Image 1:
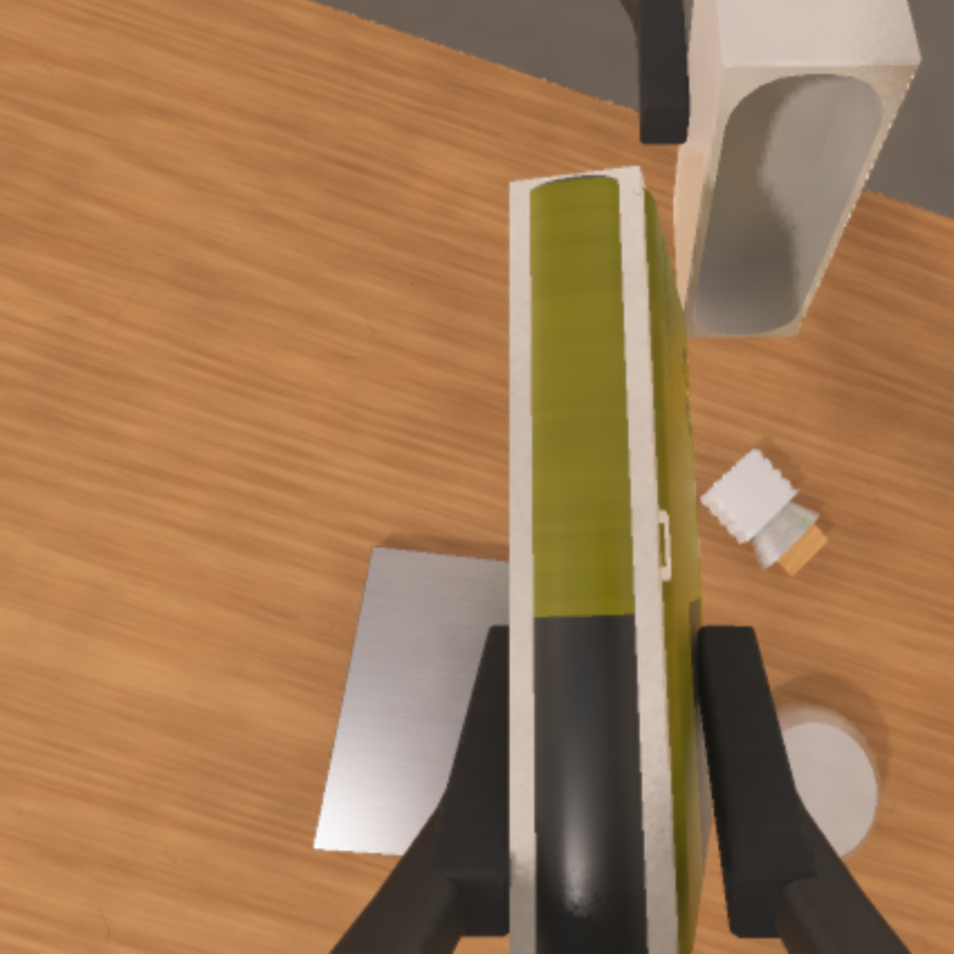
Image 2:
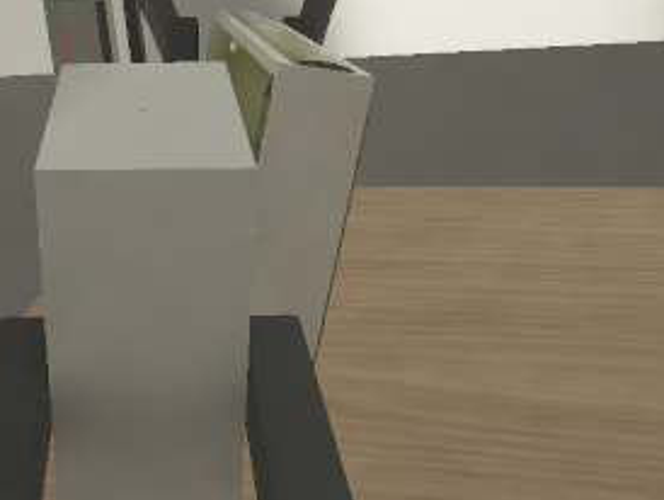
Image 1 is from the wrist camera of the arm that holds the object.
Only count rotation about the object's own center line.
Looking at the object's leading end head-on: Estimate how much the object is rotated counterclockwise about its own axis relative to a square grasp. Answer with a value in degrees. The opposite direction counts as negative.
-10
